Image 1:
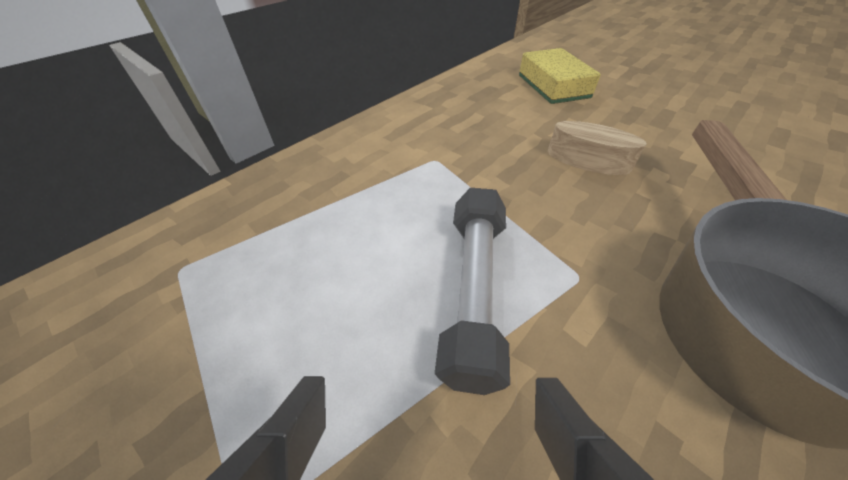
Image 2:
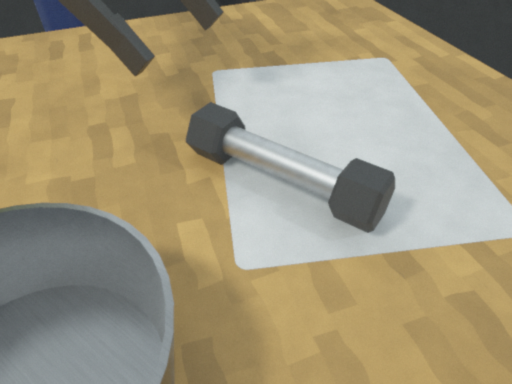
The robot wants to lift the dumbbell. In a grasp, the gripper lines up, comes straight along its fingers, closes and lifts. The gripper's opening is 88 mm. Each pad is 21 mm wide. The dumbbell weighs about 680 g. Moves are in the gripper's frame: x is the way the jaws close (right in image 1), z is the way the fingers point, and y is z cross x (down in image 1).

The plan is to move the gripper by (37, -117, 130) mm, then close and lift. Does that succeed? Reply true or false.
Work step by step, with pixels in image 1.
Open fingertips: (420, 169) and (531, 169)
Their height above the table: 71 mm
Way in: clear.
Between the pads: nothing. They close 45 mm to the side of it.
Answer: false

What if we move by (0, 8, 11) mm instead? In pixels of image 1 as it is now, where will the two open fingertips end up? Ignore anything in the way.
(333, 406) and (526, 407)

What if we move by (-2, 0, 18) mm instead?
(333, 382) and (518, 383)
